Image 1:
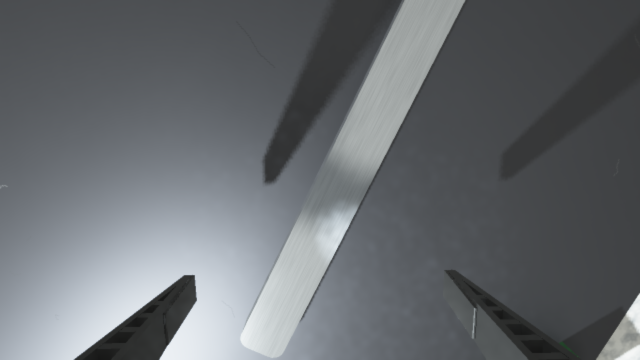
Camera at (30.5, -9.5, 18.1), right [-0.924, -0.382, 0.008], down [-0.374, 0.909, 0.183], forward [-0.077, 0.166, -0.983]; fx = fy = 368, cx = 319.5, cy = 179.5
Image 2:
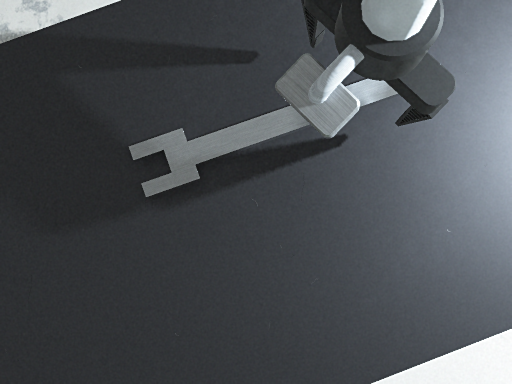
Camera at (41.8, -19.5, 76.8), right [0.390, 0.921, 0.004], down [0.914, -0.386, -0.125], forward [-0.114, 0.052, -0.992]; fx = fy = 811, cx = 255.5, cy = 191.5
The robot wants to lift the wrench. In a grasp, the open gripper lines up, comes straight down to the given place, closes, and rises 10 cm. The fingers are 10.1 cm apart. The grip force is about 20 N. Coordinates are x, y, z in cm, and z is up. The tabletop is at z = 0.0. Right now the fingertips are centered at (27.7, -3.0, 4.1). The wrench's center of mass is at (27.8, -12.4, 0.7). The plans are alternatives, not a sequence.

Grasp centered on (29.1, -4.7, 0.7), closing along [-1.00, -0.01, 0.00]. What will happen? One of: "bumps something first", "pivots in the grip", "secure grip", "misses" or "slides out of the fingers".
pivots in the grip

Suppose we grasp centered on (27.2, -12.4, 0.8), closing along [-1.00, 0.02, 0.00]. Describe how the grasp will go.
It's held firmly, and lifts cleanly.

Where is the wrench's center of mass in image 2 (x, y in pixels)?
(264, 128)

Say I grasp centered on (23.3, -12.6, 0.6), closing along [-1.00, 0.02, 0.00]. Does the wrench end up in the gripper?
No.

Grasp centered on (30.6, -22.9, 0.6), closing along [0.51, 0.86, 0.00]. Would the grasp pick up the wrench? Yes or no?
No

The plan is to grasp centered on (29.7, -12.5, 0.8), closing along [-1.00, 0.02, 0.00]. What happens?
It's held firmly, and lifts cleanly.

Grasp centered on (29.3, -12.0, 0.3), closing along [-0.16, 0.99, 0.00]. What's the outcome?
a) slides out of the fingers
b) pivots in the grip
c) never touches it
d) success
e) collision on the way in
e

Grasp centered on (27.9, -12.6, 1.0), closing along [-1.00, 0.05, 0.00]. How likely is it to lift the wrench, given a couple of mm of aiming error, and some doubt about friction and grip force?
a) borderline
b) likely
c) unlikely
b

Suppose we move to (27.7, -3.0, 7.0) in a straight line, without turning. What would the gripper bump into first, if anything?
Nothing

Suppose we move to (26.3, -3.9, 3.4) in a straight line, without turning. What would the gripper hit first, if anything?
Nothing

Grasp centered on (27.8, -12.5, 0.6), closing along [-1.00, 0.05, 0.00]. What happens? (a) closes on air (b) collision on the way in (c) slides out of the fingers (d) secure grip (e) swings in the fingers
d

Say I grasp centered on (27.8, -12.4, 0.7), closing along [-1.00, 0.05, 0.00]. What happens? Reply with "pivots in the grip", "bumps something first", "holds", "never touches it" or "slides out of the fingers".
holds

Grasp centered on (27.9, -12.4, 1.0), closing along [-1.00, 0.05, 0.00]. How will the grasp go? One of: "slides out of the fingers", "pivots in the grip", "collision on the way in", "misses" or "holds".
holds
